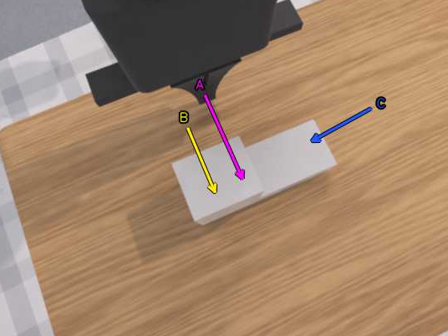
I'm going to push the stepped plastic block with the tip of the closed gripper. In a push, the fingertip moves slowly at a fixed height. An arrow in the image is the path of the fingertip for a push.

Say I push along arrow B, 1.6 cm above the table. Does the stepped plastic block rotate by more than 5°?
Yes
